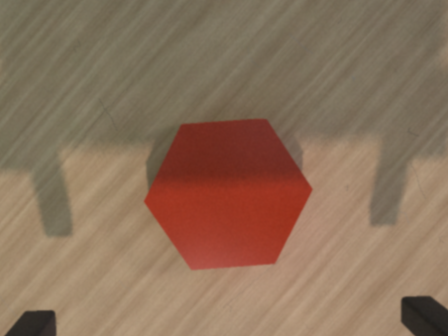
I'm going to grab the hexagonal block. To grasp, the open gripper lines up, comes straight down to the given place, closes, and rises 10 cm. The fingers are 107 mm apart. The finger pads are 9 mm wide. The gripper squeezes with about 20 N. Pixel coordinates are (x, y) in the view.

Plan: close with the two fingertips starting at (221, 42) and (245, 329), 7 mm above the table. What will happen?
It's held firmly, and lifts cleanly.
